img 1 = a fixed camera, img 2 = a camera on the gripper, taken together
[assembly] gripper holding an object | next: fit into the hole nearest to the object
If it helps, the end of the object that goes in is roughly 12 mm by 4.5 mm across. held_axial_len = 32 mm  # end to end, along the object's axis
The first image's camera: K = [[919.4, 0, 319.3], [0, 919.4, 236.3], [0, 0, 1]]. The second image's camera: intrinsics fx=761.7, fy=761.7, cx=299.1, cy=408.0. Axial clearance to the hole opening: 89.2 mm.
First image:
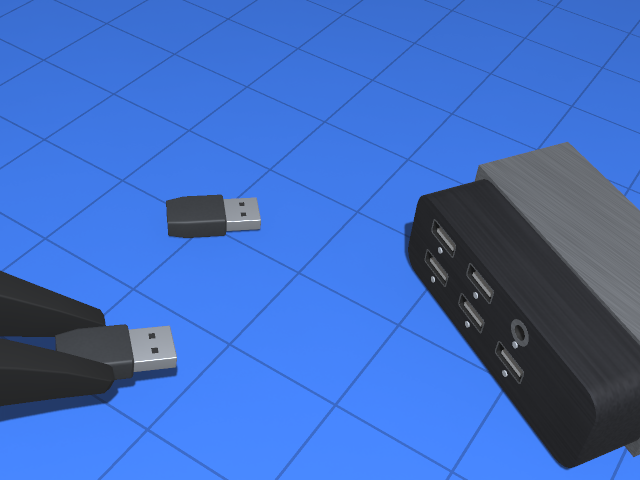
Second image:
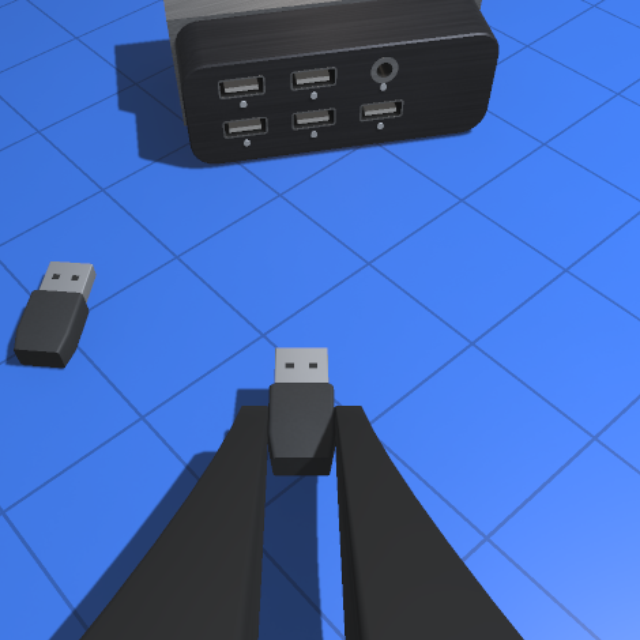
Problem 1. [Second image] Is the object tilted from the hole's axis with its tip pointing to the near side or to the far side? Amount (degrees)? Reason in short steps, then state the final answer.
If it were straight, the object would be seen about 53° from end-on
It's seen about 47° from end-on
Its tail end leans 53 - 47 = 6° to the near side, so its tip points to the far side
So: far side, 6 degrees

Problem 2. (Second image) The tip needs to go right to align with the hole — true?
no

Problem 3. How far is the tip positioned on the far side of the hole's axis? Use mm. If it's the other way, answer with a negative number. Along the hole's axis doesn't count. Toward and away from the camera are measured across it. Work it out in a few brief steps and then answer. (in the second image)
The second image: tip at (301, 353), hole at (245, 127)
The first image: tip at (173, 346), hole at (436, 268)
Let g be the gap along the axis, d the offset away from the second image's camera, and s the offset to the right in the second image
s ≈ 1.8 mm
In the second image it looks 50.4 mm out along the axis: 0.59 g + 0.81 d - 0.01 s = 50.4
In the first image it looks 77.1 mm out along the axis: 0.88 g + 0.34 d - 0.33 s = 77.1
Solving: g = 89.4 mm, d = -2.9 mm
So: -2.9

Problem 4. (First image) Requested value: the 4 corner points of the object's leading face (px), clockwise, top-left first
(170, 324), (177, 357), (176, 367), (169, 335)

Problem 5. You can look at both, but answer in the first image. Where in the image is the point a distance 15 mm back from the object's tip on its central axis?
(119, 351)

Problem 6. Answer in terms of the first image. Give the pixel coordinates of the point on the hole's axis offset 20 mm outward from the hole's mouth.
(382, 284)

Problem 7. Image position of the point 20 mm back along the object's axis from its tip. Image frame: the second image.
(301, 422)

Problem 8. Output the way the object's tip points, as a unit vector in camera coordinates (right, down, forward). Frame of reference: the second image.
[0.00, -0.78, 0.63]

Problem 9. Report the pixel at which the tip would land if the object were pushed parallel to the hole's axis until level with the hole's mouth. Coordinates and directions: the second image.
(249, 118)

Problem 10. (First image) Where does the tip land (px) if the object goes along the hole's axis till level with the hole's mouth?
(440, 264)

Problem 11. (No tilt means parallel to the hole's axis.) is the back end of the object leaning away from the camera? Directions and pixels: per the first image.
yes
